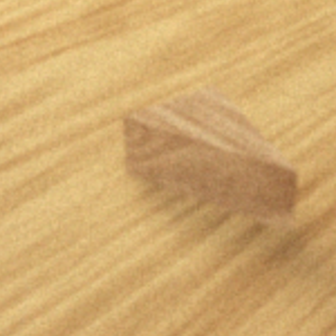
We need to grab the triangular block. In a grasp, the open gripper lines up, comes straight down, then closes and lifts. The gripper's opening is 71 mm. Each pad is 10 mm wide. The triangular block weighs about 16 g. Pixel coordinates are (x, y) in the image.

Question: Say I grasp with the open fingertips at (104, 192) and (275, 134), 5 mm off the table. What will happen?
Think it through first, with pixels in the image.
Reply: Way in: clear.
The fingers overlap it by 18 mm from their tips.
Width at the pads: 33 mm
Once gripped, the pads press on it about 20° from head-on.
Weight: about 16 g
Center of mass: (208, 150), 6 mm horizontally from the middle of where it's gripped
The pads can hold that.
Answer: It's held firmly, and lifts cleanly.
